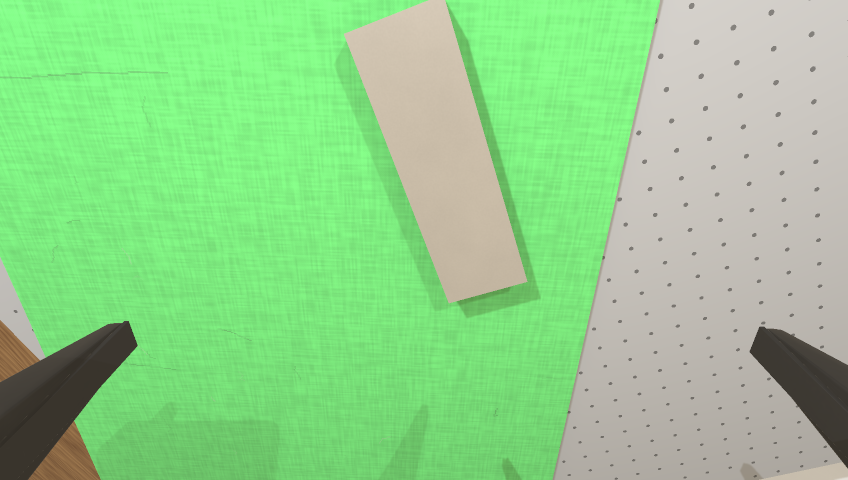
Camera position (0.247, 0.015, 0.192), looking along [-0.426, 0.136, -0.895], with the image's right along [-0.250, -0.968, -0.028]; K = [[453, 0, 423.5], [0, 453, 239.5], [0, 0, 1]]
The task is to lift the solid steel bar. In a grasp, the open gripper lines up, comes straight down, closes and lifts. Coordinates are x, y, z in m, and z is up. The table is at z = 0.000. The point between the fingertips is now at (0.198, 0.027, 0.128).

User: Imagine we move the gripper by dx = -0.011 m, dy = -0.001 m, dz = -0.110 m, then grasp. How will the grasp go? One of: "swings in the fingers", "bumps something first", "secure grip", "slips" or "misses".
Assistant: misses

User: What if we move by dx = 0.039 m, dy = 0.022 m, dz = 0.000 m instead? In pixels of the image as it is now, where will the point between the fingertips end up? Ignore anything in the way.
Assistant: (227, 159)

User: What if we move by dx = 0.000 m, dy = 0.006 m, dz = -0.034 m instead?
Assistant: (412, 253)

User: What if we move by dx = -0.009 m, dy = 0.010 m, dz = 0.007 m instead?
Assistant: (397, 411)

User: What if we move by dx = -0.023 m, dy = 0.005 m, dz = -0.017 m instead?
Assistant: (441, 370)

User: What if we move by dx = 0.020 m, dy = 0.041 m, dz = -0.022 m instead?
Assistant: (227, 234)

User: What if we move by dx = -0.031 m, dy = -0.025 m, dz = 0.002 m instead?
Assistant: (596, 440)

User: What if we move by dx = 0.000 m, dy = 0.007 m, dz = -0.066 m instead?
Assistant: (414, 204)

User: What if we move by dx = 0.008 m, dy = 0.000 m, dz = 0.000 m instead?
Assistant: (425, 298)
